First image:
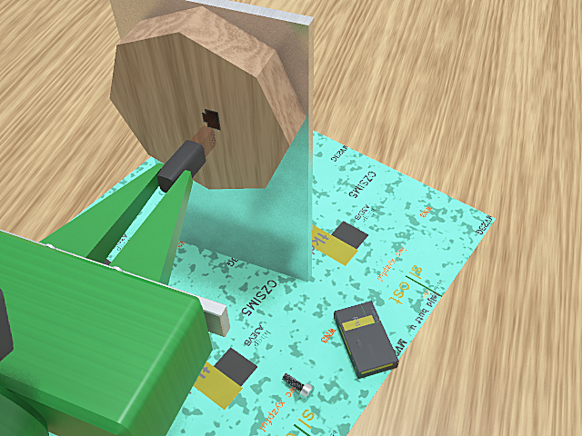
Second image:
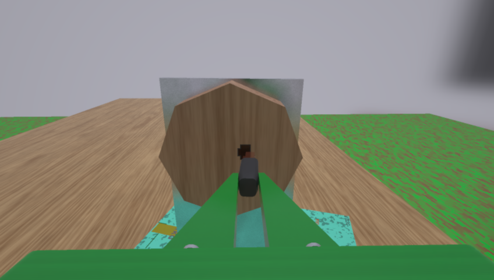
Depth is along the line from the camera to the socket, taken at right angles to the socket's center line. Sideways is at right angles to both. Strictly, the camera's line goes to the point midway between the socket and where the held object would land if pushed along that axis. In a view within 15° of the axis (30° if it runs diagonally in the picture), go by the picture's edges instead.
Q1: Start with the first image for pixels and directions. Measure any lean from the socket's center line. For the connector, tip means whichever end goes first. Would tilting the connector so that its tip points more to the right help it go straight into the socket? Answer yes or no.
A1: no

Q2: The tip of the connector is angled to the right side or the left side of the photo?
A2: It is angled to the right side.

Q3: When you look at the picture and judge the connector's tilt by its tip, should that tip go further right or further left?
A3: The tip should go further left.

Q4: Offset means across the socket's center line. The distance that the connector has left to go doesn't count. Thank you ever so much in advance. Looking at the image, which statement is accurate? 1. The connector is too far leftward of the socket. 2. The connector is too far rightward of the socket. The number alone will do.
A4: 2

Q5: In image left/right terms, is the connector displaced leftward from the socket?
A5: No
